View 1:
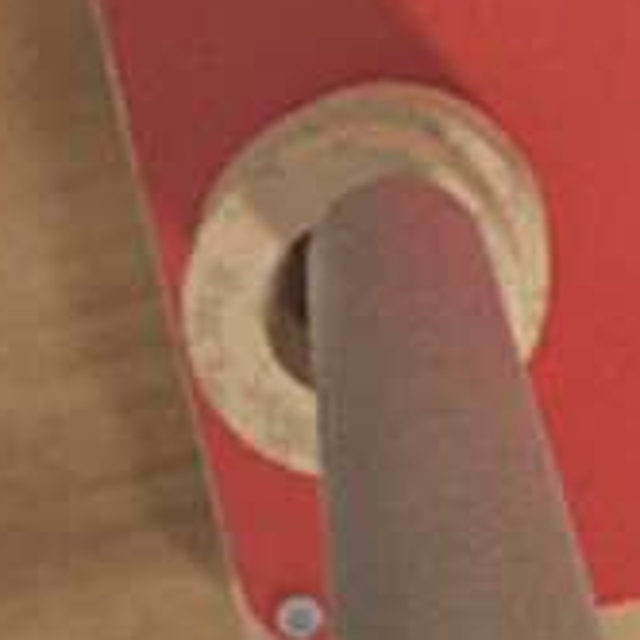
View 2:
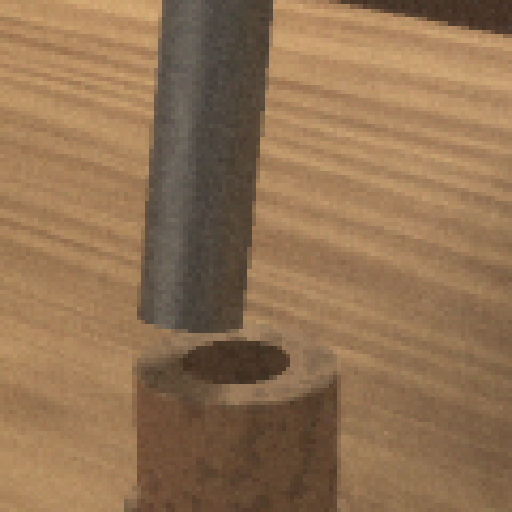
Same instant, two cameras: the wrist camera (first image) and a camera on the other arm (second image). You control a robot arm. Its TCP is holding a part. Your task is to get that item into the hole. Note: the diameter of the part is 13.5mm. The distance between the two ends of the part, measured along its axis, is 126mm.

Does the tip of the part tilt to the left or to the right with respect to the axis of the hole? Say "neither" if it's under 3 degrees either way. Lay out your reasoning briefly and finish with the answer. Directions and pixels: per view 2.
Tip at [190, 321]
30 mm back along its center line: [211, 80]
If it were straight, that would be at [184, 89]
The difference has a component of 26.6 px to the right
At about 8.26 px/mm, that's 26.6 / 8.26 = 3.2 mm
Its rear end leans asin(3.2 / 30) = 6° that way, so its tip points to the left
Answer: left

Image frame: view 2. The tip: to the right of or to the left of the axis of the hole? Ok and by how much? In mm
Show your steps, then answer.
Tip at [190, 321], hole at [236, 361]
Gap along the axis ≈ 5.2 mm
Pushed straight in, it lands at [190, 358]
Its miss has a component of 45.2 px to the left
Scale that way ≈ 7.84 px/mm
Offset = 45.2 / 7.84 = 5.8 mm
Answer: left, 5.8 mm

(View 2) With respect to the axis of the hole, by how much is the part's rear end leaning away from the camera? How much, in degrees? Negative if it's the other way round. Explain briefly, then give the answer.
If it were straight, the part would be seen about 67° from end-on
It's seen about 79° from end-on
Its rear end leans 79 - 67 = 12° further from the camera, so its tip points nearer to the camera
Answer: +12

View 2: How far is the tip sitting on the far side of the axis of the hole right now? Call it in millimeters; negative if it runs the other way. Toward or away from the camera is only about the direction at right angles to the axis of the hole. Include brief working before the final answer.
Tip at [190, 321], hole at [236, 361]
Gap along the axis ≈ 5.2 mm
Pushed straight in, it lands at [190, 358]
Its miss has a component of 3.9 px further from the camera
Scale that way ≈ 3.19 px/mm
Offset = 3.9 / 3.19 = 1.2 mm
Answer: +1.2
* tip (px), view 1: [399, 265]
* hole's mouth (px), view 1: [350, 312]
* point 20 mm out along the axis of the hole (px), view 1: [326, 353]
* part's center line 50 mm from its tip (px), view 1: [450, 555]
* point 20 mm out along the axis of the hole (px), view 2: [234, 212]
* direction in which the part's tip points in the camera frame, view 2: [-0.08, 0.95, 0.29]
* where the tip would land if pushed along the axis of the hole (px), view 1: [403, 257]

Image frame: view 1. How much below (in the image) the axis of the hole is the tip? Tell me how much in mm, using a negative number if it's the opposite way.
-4.2

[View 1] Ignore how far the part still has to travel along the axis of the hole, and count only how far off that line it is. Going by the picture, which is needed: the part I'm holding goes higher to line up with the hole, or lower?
lower
